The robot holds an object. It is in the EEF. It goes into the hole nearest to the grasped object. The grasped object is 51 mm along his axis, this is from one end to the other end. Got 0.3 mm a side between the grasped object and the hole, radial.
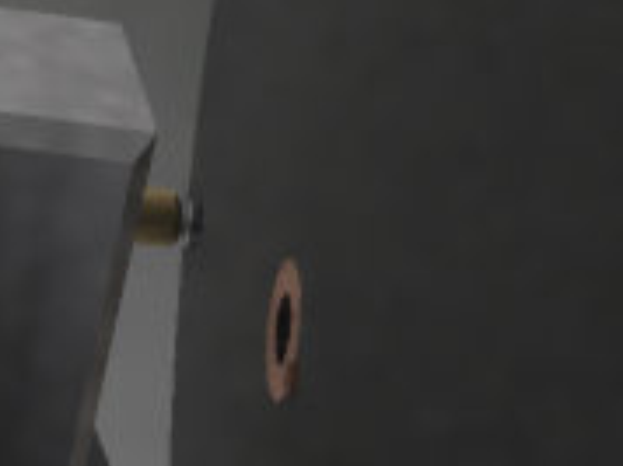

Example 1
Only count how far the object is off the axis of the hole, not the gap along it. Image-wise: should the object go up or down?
Down
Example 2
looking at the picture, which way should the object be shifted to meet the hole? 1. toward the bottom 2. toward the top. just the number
1
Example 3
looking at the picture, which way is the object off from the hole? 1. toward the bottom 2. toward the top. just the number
2
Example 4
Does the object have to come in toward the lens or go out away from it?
in
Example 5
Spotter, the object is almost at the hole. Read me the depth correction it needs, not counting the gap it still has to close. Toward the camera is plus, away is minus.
+8.1 mm
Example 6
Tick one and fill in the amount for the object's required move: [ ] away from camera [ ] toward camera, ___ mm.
Toward camera, 8.1 mm
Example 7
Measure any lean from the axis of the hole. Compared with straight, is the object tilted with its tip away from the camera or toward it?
It's tilted with its tip away from the camera.
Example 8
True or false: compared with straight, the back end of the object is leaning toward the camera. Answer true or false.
true
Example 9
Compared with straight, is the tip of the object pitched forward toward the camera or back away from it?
The tip is pitched back away from the camera.
